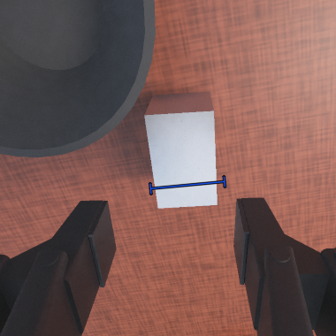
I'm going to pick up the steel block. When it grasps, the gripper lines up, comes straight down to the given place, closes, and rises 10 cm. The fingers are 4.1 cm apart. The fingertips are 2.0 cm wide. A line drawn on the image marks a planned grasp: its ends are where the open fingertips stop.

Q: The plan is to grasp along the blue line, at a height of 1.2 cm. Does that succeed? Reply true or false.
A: true
